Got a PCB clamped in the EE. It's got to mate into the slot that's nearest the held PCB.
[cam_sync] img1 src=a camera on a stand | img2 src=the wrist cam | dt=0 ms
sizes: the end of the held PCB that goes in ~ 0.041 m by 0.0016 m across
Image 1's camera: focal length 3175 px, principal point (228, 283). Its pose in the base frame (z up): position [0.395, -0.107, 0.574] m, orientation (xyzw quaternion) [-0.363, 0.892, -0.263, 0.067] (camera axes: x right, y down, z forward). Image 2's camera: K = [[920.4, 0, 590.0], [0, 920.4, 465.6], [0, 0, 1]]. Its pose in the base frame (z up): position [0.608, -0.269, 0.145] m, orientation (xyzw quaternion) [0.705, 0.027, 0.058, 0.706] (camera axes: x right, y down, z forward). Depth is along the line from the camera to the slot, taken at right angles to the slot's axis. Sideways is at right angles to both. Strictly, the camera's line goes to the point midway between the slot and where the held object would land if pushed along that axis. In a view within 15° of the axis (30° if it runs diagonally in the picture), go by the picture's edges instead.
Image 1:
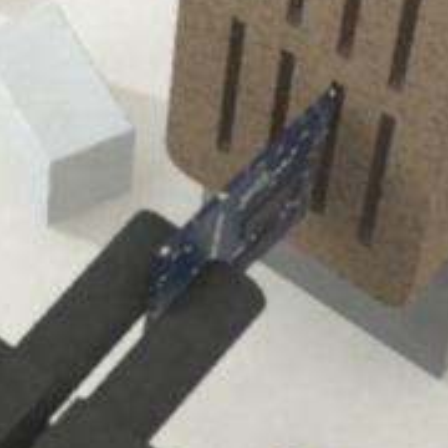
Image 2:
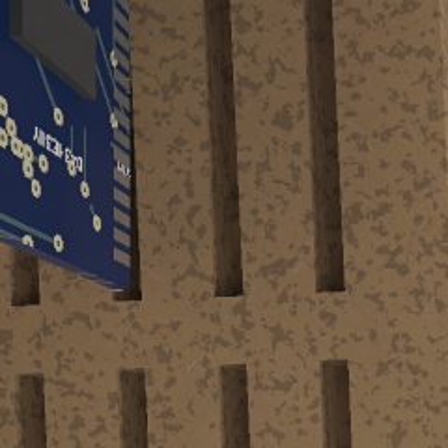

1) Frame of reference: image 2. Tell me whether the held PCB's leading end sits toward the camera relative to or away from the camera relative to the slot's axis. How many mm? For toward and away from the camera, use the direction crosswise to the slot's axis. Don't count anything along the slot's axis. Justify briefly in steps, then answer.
Image 2: leading end at (122, 92), slot at (117, 98)
Image 1: leading end at (317, 152), slot at (326, 151)
Let g be the gap along the axis, d the offset away from image 2's camera, and s the offset downward in image 2
s ≈ -0.8 mm
In image 2 it looks 0.0 mm out along the axis: 0.54 g + 0.84 d + 0.01 s = 0.0
In image 1 it looks 1.2 mm out along the axis: 0.87 g + 0.2 d - 0.46 s = 1.2
Solving: g = 1.1 mm, d = -0.7 mm
Final answer: 0.7 mm toward
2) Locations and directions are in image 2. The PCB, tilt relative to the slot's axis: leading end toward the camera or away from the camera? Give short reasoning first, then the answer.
If it were straight, the PCB would be seen about 33° from end-on
It's seen about 30° from end-on
Its back end leans 33 - 30 = 3° toward the camera, so its leading end points away from the camera
Final answer: away
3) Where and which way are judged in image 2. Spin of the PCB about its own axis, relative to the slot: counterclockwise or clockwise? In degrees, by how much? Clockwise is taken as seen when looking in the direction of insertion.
3° clockwise
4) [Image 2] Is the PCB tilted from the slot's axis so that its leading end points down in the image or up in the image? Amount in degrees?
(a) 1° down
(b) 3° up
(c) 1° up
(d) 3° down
d
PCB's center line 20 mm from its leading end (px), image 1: (245, 221)
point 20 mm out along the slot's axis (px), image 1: (260, 225)
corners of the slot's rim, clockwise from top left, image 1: (331, 78), (345, 87), (322, 219), (308, 210)
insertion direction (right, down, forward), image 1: [0.59, -0.67, 0.45]
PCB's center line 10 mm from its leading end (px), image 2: (76, 49)
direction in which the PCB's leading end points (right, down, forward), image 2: [-0.07, 0.00, 1.00]
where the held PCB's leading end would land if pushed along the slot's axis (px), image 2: (128, 96)
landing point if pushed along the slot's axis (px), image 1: (321, 148)
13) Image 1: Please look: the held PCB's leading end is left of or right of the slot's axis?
left
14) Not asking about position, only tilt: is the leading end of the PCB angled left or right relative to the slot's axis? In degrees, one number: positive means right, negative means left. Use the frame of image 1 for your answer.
4
